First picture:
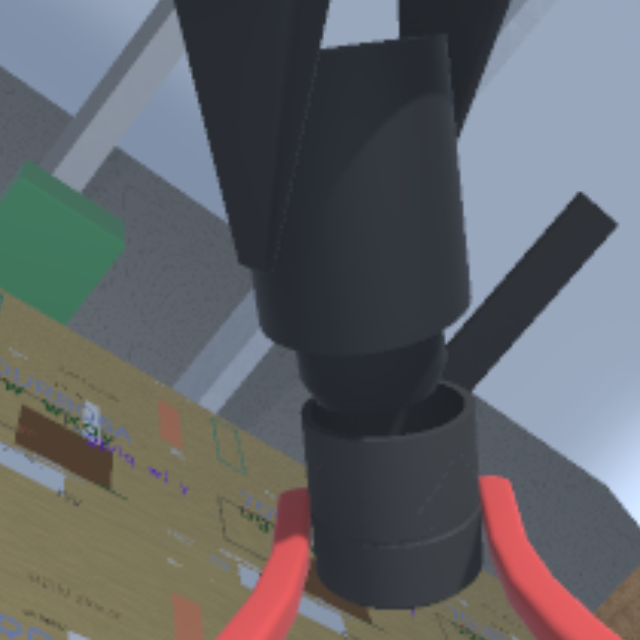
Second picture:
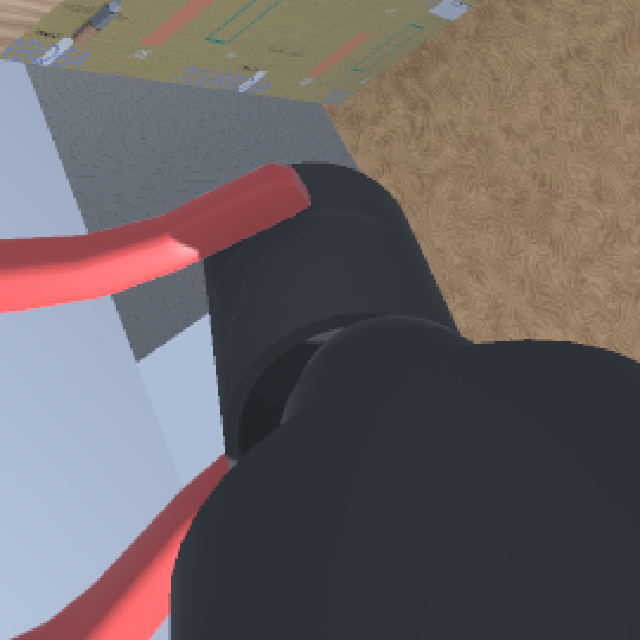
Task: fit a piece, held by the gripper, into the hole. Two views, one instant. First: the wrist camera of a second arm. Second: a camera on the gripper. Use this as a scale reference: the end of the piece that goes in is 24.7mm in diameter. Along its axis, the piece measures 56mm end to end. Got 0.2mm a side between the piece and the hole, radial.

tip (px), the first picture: (375, 389)
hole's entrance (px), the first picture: (387, 405)
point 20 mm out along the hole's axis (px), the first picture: (378, 286)
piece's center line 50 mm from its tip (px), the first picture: (337, 88)
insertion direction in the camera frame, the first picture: [0.08, 0.97, 0.23]
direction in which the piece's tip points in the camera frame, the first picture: [0.13, 0.96, 0.25]
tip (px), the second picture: (394, 403)
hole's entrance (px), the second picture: (357, 431)
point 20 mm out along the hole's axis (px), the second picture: (412, 626)
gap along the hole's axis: 1.0 mm
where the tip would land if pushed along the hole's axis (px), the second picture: (391, 395)
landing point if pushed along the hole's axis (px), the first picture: (375, 394)

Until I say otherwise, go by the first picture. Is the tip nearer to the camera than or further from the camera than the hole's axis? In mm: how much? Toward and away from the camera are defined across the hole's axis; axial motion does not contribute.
further, 5.1 mm

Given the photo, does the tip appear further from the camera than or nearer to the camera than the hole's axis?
further

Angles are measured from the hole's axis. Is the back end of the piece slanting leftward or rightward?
It slants leftward.

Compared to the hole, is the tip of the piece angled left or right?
Right.

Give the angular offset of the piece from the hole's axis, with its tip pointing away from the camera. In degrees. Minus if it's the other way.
1

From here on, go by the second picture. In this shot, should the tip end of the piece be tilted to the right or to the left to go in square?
It should be tilted to the left.

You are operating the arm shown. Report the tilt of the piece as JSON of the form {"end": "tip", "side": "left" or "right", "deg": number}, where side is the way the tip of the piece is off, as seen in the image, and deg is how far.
{"end": "tip", "side": "right", "deg": 2}

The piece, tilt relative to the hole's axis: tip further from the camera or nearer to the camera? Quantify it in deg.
further, 2°

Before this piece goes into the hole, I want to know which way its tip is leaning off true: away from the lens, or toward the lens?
Away from the lens
